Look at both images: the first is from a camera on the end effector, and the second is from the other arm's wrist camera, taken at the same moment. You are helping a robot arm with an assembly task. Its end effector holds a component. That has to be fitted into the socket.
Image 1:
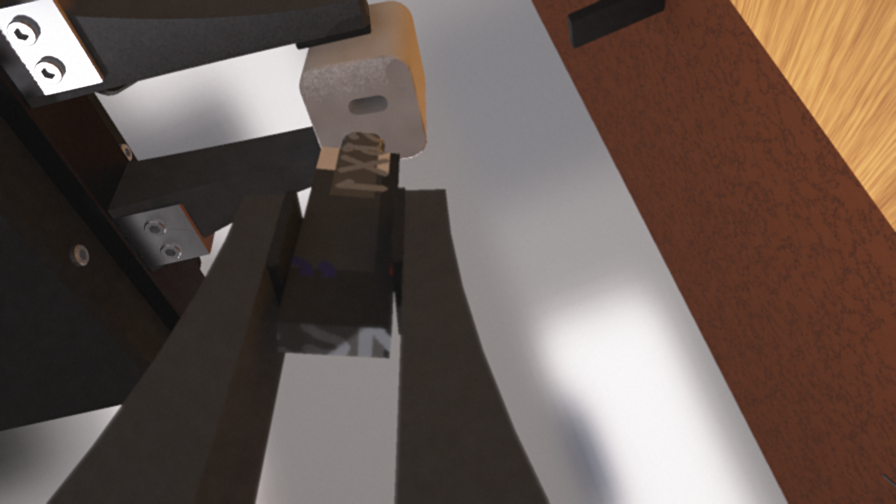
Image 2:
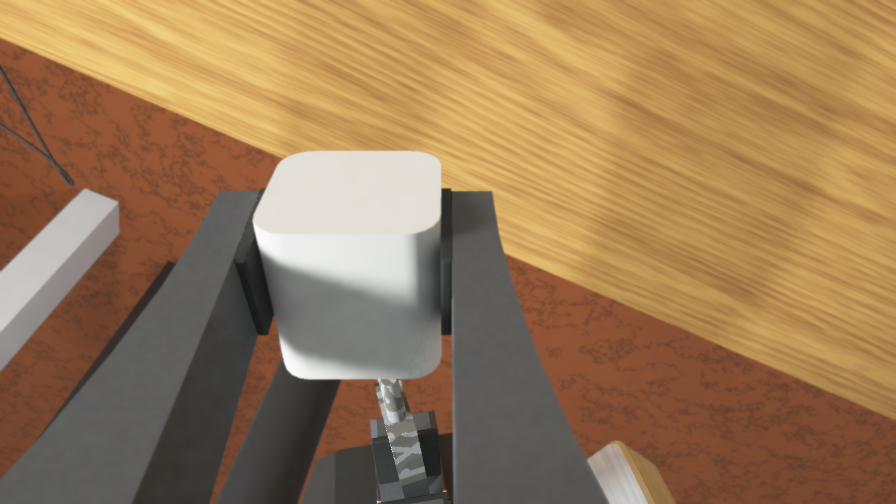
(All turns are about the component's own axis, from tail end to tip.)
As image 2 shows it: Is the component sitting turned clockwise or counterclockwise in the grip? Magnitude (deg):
counterclockwise, 8°
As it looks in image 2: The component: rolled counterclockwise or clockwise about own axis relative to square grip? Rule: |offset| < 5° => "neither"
counterclockwise
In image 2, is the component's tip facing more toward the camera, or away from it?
toward
